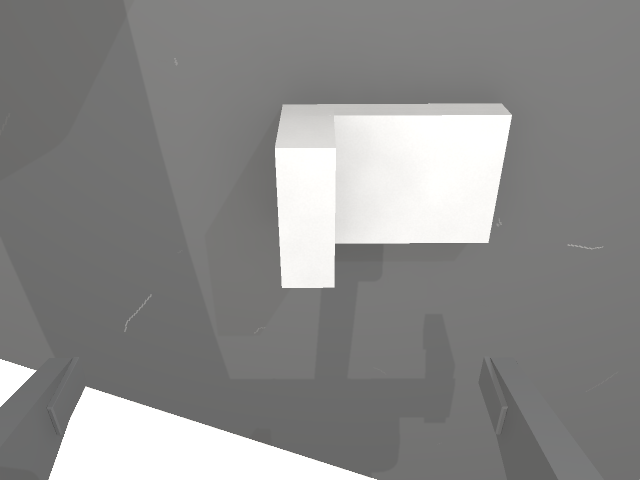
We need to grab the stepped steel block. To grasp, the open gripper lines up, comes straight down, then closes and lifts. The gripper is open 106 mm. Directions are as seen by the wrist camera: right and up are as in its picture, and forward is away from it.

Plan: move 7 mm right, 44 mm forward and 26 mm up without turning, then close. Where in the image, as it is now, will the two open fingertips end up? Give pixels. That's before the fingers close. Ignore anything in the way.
(158, 263) and (463, 263)

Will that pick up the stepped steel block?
No.

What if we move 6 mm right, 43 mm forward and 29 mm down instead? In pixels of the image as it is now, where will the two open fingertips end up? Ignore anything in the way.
(156, 422) and (462, 422)
